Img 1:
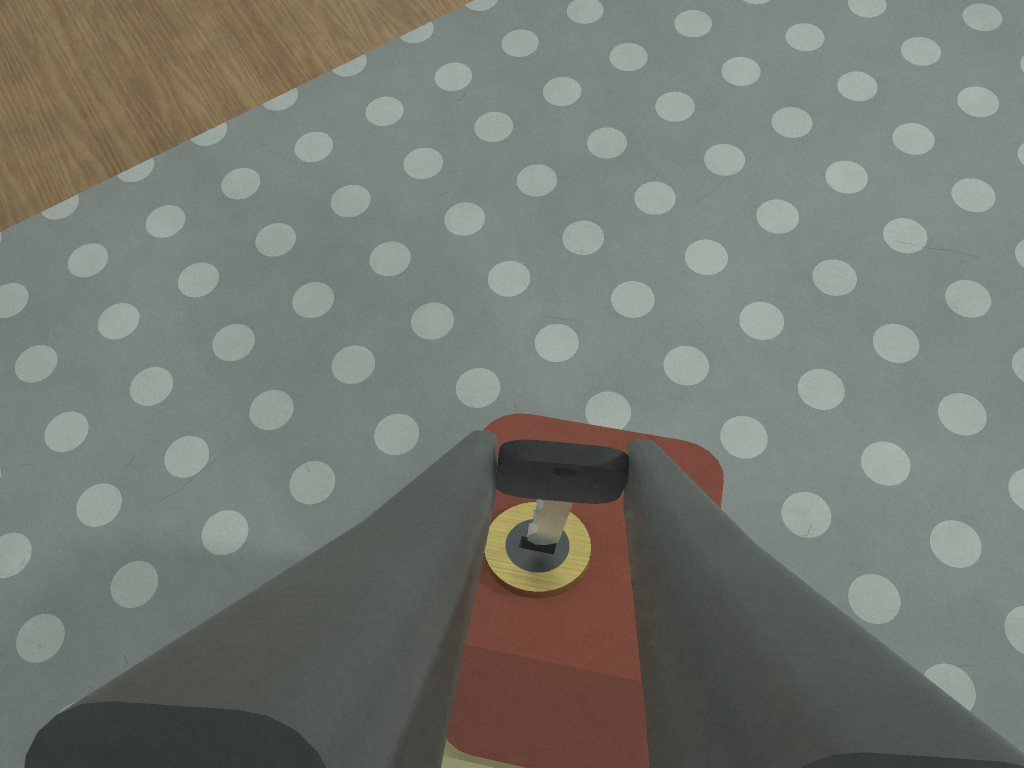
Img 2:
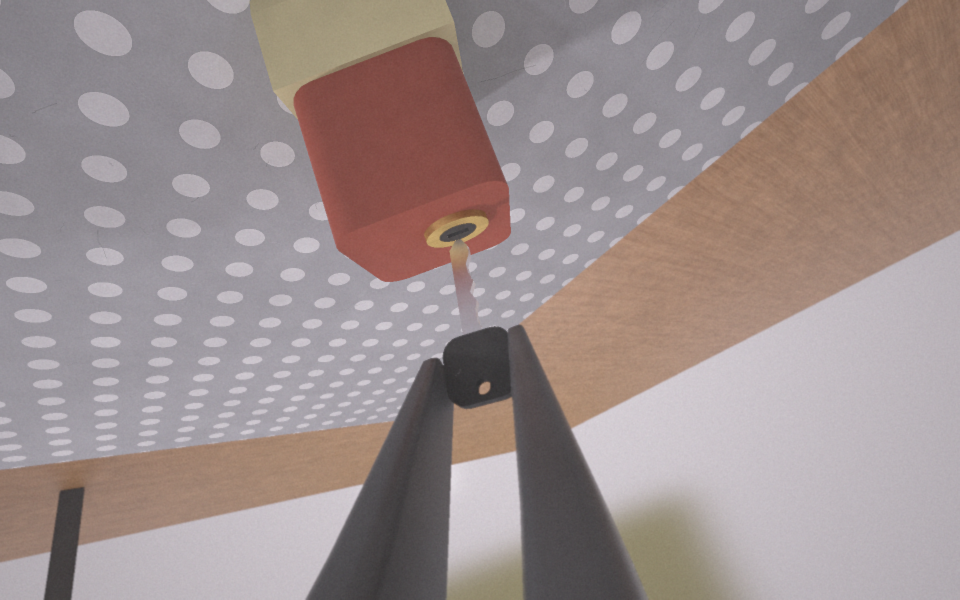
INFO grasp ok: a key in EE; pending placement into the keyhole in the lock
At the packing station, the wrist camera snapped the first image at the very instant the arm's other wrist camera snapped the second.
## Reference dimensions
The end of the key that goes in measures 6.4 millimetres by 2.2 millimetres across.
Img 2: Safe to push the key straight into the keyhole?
No. Swing the key's back end 7.8 deg to the right and 19.7 deg further from the camera, pivoting on its tip. Twist it 9.0 deg clockwise, as seen from its back end. Shift the key 0.7 mm to the right and 0.7 mm further from the camera. Then push it straight in.
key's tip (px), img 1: (540, 539)
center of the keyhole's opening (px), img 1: (537, 545)
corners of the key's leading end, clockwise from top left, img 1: (535, 532), (545, 533), (545, 545), (535, 544)
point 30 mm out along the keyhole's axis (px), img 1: (540, 445)
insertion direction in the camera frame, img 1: [0.00, 0.68, 0.73]
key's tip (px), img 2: (459, 242)
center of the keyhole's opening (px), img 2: (458, 232)
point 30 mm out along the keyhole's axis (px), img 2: (490, 321)
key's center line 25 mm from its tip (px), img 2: (471, 311)
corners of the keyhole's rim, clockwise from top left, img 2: (446, 235), (467, 227), (468, 230), (448, 237)
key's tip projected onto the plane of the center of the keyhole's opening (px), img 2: (455, 232)
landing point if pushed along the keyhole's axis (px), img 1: (540, 548)
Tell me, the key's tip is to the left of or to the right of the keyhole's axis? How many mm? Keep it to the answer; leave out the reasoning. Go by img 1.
0.5 mm right
